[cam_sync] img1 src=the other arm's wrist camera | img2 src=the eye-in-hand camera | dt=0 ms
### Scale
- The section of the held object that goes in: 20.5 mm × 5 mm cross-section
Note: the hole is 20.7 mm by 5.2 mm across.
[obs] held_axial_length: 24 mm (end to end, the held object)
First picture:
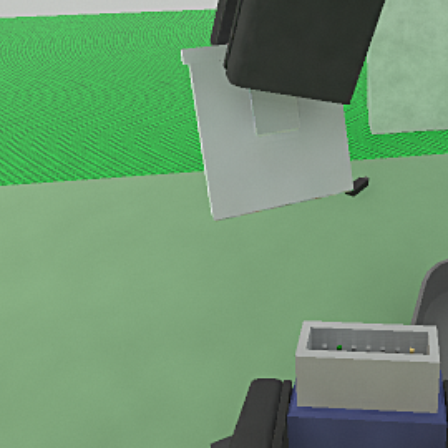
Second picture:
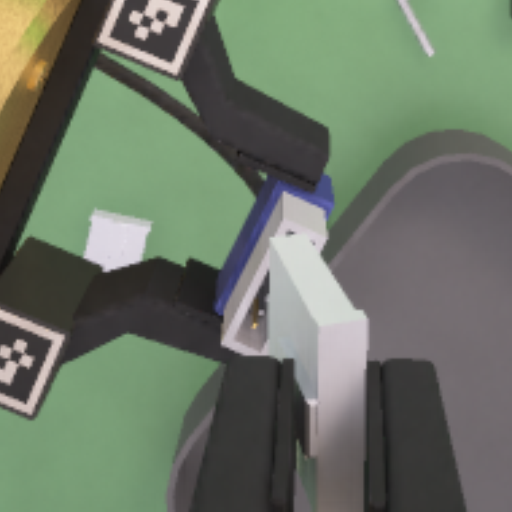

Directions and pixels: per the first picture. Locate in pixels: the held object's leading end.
(283, 202)

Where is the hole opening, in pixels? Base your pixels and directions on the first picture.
(368, 340)

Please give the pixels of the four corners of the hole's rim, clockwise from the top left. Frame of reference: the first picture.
(310, 327), (428, 332), (430, 354), (305, 349)

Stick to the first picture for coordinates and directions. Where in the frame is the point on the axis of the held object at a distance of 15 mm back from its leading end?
(269, 102)

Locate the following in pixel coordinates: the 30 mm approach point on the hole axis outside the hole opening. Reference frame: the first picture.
(368, 181)

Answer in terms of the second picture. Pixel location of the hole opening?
(274, 291)

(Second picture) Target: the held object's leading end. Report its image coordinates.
(286, 311)

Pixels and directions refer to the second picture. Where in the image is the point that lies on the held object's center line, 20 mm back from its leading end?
(331, 402)

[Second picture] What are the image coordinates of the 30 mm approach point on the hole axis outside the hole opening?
(274, 414)

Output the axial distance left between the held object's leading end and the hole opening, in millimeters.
28.4 mm

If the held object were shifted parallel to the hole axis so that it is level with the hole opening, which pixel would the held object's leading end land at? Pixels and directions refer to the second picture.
(284, 214)

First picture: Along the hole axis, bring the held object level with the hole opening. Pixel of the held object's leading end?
(291, 356)

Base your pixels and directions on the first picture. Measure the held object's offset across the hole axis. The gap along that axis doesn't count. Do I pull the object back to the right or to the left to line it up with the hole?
right

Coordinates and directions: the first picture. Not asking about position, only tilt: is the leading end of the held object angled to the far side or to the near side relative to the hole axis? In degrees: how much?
Near side, 12°

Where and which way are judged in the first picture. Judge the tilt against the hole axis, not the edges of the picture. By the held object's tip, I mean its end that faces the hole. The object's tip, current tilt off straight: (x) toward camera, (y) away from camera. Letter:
x

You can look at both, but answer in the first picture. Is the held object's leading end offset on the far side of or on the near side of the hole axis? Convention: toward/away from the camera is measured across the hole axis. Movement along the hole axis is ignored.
Near side

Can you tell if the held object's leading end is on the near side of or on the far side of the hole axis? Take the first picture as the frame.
Near side

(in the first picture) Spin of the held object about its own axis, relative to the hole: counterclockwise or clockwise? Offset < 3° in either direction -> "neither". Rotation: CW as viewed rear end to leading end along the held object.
Counterclockwise

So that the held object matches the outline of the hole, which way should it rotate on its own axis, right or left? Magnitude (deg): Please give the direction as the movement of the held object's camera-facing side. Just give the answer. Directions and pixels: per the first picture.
Left, 25°

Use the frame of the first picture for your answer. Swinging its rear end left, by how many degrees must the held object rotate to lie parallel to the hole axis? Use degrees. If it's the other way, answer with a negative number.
-6

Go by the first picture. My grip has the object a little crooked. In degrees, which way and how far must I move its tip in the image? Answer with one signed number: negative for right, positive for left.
6°

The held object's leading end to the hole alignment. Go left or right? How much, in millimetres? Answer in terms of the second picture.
Left, 1.7 mm

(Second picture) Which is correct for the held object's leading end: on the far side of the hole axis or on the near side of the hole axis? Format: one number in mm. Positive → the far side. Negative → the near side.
-13.0

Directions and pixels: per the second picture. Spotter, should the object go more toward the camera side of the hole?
No
